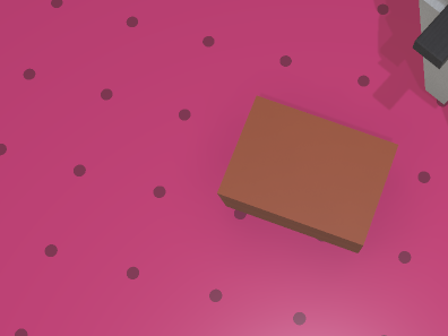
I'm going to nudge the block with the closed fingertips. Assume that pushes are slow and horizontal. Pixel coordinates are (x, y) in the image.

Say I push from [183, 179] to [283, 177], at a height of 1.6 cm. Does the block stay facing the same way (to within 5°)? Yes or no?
Yes
